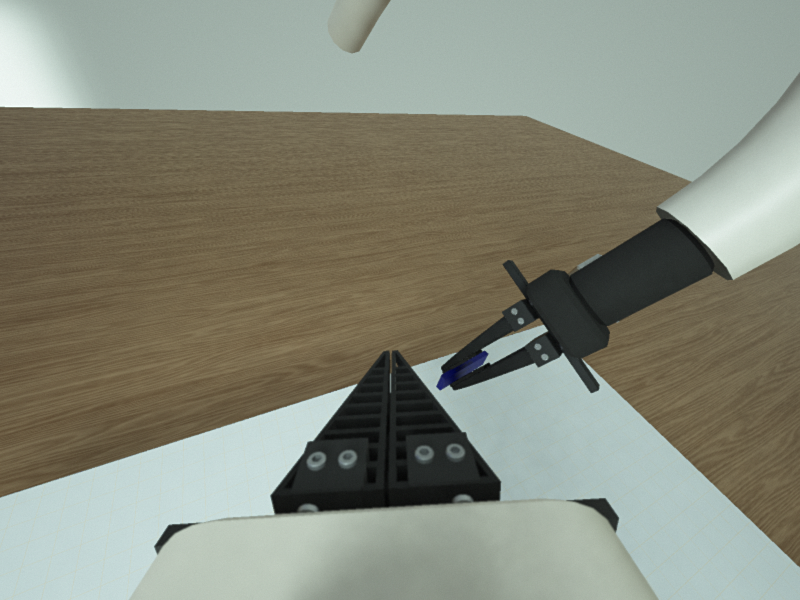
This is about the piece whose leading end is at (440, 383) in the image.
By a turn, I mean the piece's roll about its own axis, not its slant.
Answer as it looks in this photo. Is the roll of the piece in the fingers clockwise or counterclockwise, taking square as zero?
counterclockwise

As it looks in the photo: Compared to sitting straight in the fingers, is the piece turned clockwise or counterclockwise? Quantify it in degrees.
24° counterclockwise

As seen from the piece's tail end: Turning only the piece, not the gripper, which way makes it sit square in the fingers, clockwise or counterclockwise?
counterclockwise
